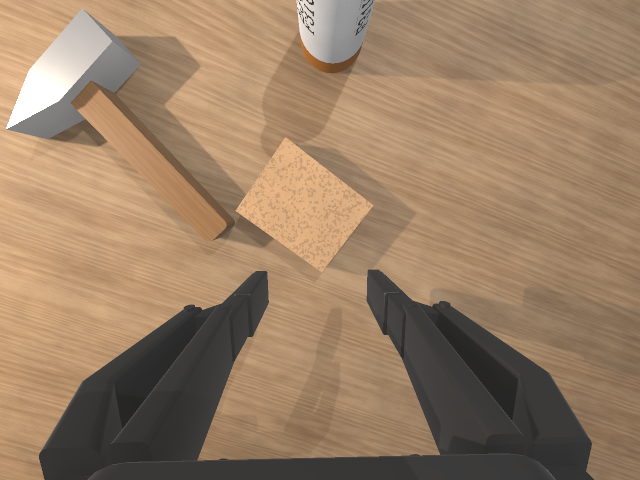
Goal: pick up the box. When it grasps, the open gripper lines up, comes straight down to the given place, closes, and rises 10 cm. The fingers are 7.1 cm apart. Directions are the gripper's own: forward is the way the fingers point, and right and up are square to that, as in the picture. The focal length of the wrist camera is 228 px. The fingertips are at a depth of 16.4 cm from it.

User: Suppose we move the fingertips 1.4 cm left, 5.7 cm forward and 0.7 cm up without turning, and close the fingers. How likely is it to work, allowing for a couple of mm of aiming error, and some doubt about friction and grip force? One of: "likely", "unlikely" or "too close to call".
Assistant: unlikely
